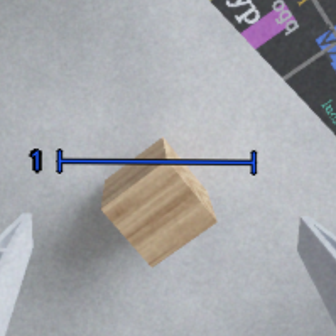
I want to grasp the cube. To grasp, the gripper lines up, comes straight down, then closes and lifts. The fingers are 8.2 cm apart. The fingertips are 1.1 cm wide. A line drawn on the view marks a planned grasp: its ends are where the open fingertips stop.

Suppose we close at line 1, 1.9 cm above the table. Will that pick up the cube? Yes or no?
No
